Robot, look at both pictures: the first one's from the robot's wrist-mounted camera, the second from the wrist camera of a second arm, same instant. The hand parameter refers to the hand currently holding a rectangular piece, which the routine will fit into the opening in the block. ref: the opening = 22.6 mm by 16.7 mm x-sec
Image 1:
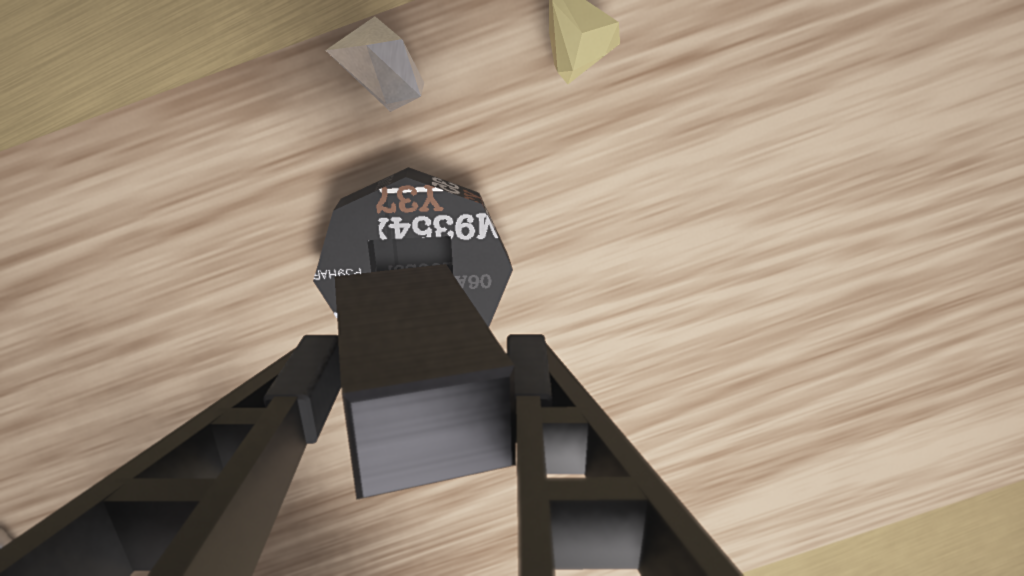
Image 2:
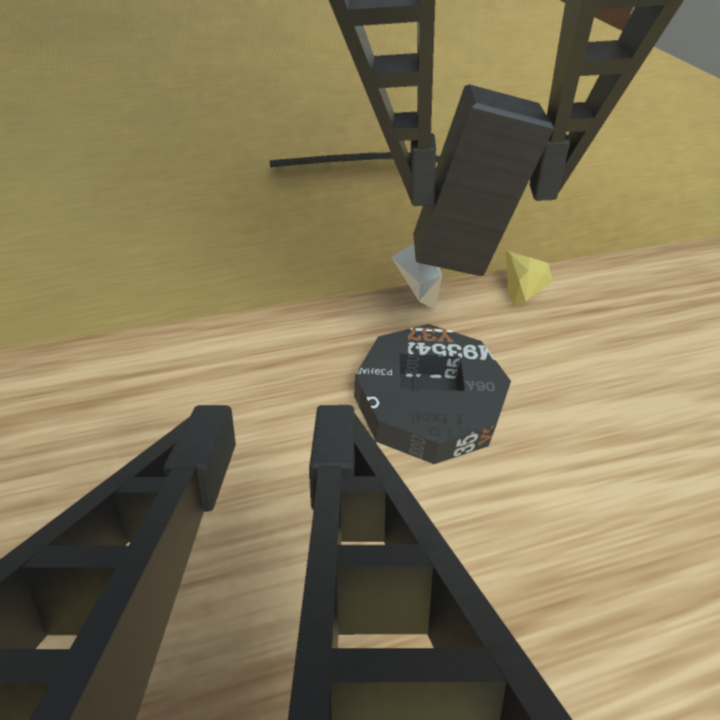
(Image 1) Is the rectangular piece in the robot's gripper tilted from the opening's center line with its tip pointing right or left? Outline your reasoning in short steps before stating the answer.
Tip at (394, 305)
30 mm back along its center line: (416, 374)
If it were straight, that would be at (380, 388)
The difference has a component of 34.1 px right
At about 6.61 px/mm, that's 34.1 / 6.61 = 5.2 mm
Its rear end leans asin(5.2 / 30) = 10° that way, so its tip points left
=> left

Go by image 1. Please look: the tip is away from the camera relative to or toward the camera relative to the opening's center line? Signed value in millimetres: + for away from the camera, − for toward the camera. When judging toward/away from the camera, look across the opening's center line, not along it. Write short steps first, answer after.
Image 1: tip at (394, 305), opening at (412, 266)
Image 2: tip at (446, 256), opening at (431, 371)
Let g be the gap along the axis, d the offset away from image 1's camera, and s the offset to the right in image 1
s ≈ -2.6 mm
In image 1 it looks 8.2 mm out along the axis: 0.37 g + 0.93 d + 0.02 s = 8.2
In image 2 it looks 35.9 mm out along the axis: 0.68 g - 0.74 d - 0.01 s = 35.9
Solving: g = 43.6 mm, d = -8.5 mm
=> -8.5

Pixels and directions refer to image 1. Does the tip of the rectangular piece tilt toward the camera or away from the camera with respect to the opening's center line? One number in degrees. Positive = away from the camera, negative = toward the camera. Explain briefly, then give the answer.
Tip at (394, 305)
30 mm back along its center line: (416, 374)
If it were straight, that would be at (380, 388)
The difference has a component of 16.7 px toward the camera
At about 5.55 px/mm, that's 16.7 / 5.55 = 3.0 mm
Its rear end leans asin(3.0 / 30) = 6° that way, so its tip points away from the camera
=> +6

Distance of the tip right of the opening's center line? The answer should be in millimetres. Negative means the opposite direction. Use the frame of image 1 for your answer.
-2.6
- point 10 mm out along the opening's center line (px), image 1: (410, 280)
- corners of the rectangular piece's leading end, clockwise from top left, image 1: (340, 278), (440, 267), (444, 329), (348, 343)
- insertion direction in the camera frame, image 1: [-0.11, -0.40, 0.91]
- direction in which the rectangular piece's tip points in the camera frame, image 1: [-0.30, -0.33, 0.90]
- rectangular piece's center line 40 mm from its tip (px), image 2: (498, 130)
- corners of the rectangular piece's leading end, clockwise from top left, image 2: (415, 238), (473, 251), (479, 276), (417, 262)
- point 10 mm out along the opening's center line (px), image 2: (435, 352)
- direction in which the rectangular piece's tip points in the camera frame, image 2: [-0.23, 0.70, 0.68]
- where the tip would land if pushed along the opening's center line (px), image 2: (428, 353)
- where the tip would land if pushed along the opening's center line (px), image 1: (406, 236)
